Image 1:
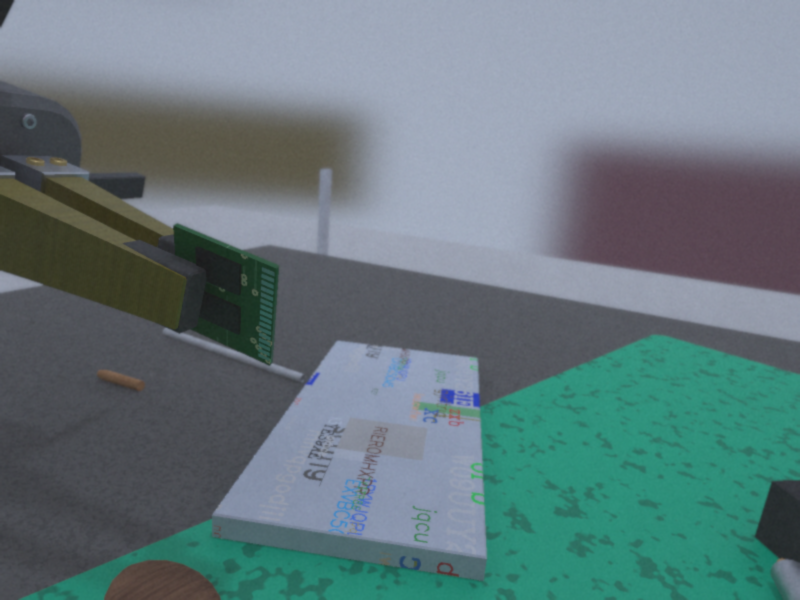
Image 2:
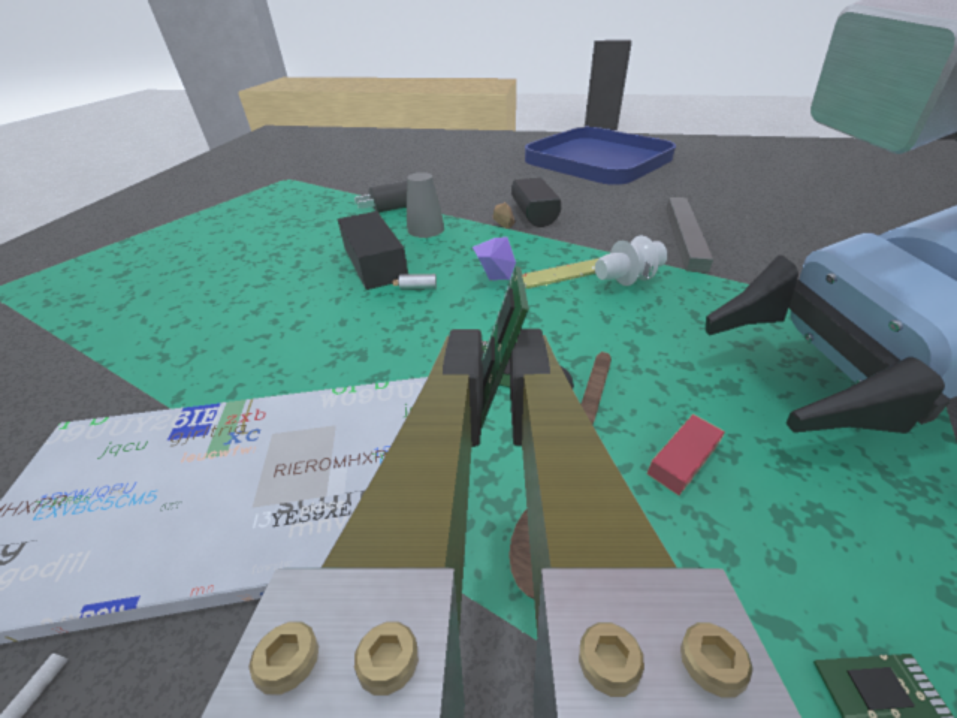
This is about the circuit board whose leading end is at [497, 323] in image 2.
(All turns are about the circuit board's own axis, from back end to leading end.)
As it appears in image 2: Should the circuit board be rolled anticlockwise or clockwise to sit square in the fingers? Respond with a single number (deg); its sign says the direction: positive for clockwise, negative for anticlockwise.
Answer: -19
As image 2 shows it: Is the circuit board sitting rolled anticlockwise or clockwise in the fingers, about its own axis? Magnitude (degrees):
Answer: 19° clockwise
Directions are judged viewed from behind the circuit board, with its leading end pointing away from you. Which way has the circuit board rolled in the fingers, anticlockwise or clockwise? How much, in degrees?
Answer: 19° clockwise
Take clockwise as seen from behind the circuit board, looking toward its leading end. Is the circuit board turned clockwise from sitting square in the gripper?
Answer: yes
